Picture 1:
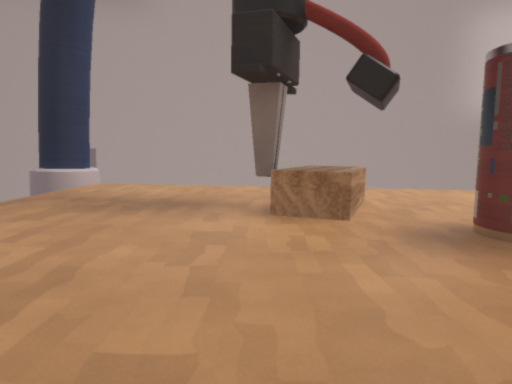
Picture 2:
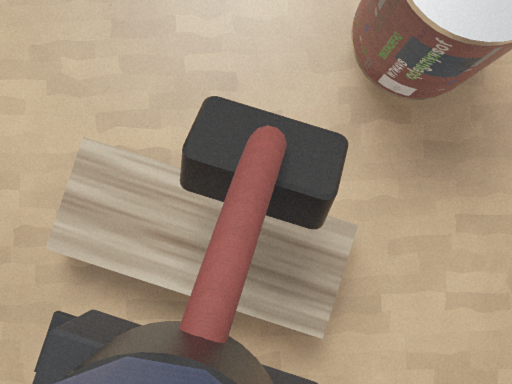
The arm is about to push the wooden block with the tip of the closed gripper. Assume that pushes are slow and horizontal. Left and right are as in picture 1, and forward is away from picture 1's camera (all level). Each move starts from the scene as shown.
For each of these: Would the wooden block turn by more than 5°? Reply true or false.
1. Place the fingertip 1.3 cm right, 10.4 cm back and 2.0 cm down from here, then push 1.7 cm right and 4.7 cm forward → false
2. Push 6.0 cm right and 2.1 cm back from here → true
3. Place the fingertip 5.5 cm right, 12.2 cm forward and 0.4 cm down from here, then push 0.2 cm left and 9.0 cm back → false
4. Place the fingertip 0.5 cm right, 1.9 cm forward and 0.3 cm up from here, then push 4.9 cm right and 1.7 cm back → false
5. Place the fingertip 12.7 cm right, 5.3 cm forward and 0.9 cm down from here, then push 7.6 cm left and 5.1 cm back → true
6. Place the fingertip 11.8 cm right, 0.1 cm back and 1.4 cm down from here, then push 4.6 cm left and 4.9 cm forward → true
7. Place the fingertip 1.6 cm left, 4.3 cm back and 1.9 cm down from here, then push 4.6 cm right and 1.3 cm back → true
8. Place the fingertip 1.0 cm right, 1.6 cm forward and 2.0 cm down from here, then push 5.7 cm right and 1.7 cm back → false
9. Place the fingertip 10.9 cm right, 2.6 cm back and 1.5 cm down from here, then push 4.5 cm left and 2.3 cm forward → false
